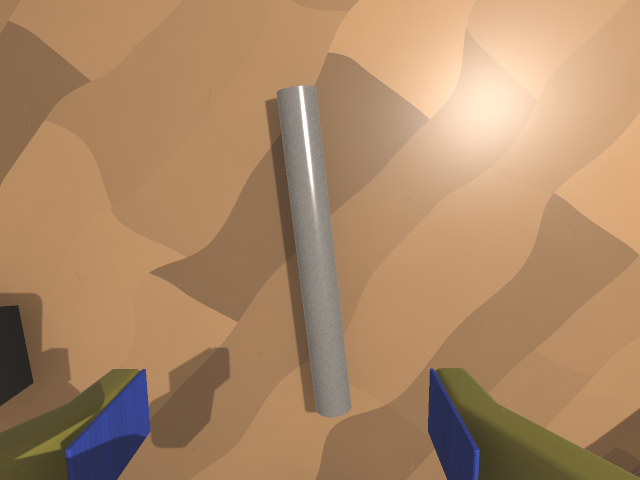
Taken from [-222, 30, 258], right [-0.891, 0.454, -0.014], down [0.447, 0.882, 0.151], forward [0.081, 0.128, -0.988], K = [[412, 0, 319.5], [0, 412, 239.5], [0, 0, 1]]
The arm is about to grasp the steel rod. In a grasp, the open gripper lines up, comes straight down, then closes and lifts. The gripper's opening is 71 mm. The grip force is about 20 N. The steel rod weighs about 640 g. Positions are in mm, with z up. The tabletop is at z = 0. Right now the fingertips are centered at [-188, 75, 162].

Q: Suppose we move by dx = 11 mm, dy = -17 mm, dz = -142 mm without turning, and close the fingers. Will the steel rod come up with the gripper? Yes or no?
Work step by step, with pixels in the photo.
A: Open fingertips: [219, 255] and [339, 254]
Their height above the table: 19 mm
Way in: clear.
The fingers overlap it by 4 mm from their tips.
They only catch its edge, so the first finger pushes it aside.
Answer: No
